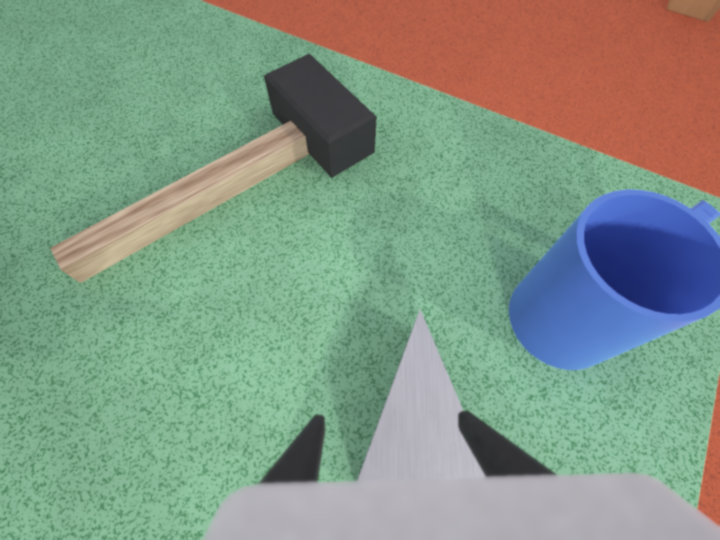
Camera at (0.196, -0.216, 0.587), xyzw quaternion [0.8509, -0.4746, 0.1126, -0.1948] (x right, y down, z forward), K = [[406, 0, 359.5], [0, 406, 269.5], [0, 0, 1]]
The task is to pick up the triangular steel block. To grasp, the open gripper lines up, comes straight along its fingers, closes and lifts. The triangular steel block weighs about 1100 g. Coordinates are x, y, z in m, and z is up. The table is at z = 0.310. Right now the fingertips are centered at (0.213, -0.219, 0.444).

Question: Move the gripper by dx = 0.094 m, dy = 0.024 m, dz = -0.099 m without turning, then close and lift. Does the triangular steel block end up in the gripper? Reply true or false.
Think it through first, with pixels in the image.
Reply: Open fingertips: (385, 287) and (453, 286)
Their height above the table: 0.035 m
Way in: clear.
Between the pads: nothing. They close 0.009 m to the side of it.
Answer: false

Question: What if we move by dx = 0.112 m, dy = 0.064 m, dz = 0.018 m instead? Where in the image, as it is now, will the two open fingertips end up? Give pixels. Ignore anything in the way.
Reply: (343, 99) and (445, 98)

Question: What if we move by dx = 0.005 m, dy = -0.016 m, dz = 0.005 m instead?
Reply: (374, 435) and (513, 431)
